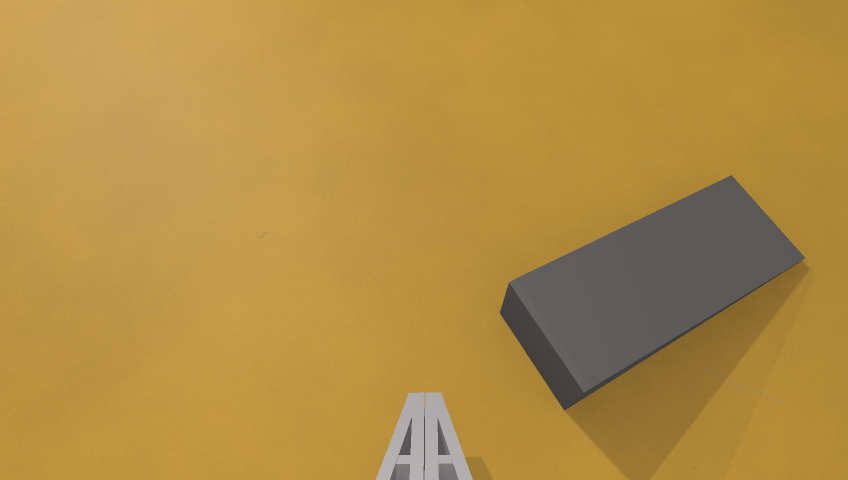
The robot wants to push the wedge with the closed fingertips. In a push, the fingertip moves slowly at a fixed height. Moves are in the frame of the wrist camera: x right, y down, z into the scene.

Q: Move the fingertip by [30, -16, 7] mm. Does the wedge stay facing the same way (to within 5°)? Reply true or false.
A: true

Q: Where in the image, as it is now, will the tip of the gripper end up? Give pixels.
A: [549, 341]

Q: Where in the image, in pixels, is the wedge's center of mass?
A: [629, 295]
